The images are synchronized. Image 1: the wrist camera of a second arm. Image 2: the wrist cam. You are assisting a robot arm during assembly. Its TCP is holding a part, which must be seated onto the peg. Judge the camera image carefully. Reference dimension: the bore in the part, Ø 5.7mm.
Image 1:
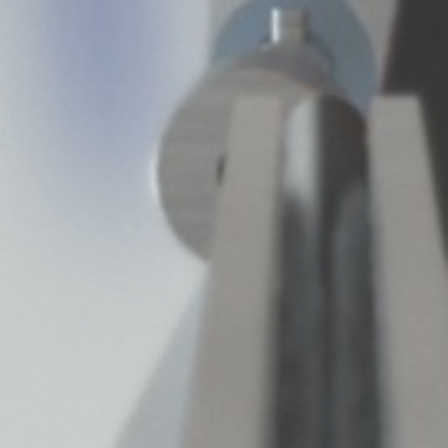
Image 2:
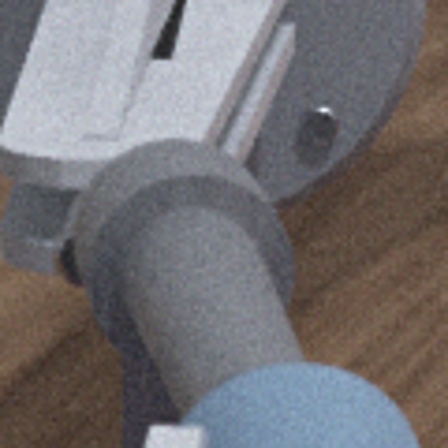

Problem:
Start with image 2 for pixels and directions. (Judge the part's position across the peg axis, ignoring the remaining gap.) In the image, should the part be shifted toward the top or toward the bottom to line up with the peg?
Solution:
Toward the bottom
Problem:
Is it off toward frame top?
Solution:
Yes
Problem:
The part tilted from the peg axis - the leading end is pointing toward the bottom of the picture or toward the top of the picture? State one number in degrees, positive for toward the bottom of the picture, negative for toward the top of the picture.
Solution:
-2
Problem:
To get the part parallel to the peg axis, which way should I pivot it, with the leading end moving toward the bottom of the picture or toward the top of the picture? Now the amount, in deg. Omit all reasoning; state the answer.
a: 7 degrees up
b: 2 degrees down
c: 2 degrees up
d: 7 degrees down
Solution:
b
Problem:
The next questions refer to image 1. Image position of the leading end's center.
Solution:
(256, 174)
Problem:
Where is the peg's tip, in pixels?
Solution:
(326, 130)
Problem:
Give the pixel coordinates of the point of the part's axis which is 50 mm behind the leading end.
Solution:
(289, 78)
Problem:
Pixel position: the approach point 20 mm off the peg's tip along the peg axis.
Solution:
(326, 38)
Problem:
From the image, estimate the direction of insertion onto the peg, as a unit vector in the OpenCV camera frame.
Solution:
[0.02, 0.27, -0.96]
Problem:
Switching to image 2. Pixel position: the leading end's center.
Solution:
(172, 234)
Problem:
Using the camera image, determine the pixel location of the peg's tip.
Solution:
(83, 257)
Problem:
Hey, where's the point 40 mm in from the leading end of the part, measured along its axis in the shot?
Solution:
(248, 399)
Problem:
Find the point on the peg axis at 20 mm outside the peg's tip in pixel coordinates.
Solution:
(58, 321)
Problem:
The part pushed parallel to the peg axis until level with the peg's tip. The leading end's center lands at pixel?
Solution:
(182, 197)
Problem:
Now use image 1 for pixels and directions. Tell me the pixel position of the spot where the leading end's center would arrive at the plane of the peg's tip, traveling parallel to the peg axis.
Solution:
(251, 243)
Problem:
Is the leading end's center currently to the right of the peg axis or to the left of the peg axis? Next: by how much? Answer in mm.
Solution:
Left, 4.8 mm
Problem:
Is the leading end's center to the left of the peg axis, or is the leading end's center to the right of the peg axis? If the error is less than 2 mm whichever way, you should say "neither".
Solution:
Left
